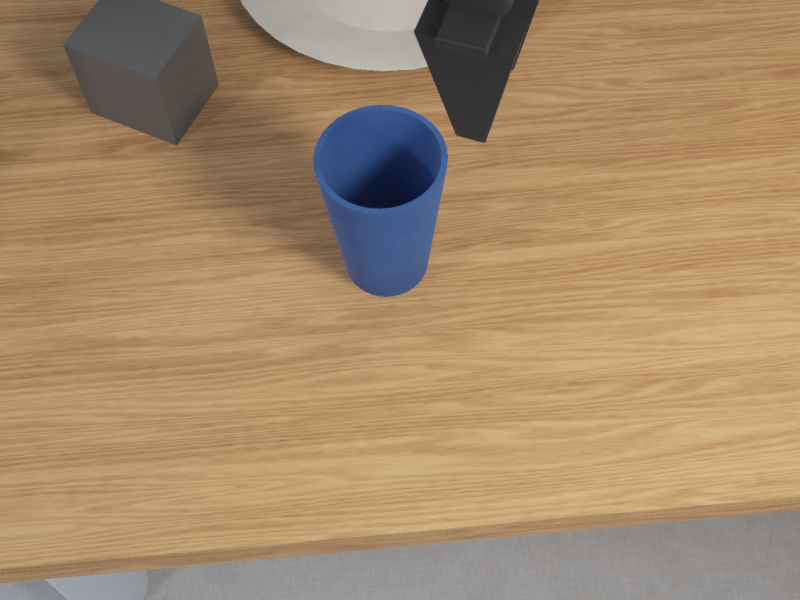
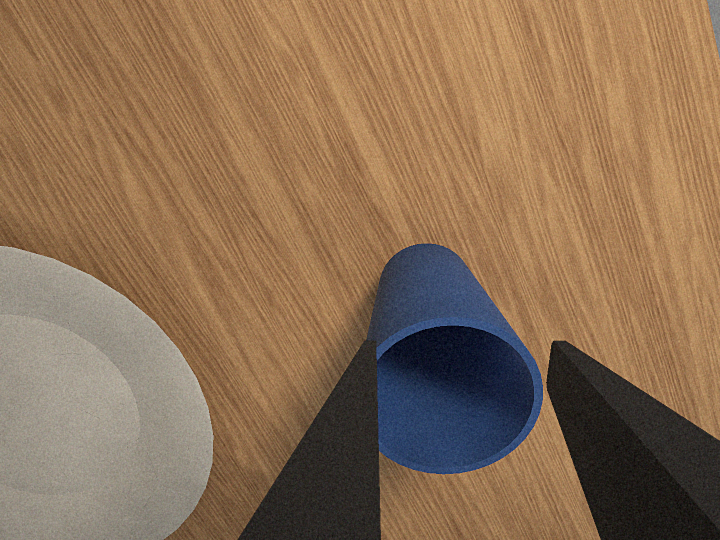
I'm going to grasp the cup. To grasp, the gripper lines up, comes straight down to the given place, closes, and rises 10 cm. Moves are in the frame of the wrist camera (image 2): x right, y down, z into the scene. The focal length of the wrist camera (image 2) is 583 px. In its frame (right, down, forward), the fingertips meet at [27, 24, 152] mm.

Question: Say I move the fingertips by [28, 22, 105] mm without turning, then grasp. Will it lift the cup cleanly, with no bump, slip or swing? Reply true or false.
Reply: true
